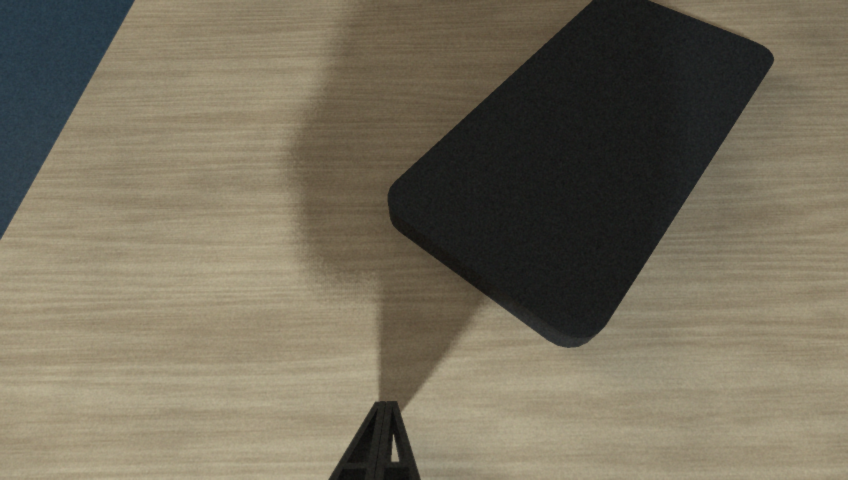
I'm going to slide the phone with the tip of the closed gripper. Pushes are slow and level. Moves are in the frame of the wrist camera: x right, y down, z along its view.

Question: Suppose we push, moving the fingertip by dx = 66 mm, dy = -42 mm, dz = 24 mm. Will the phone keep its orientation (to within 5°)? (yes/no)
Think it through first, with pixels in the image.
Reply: The push goes from (386, 413) to (599, 252).
In the image, it goes mostly right.
The center of mass is at (597, 126).
The push's line passes below the center of mass.
Pushing right, below the center of mass, turns it counterclockwise.
Answer: no
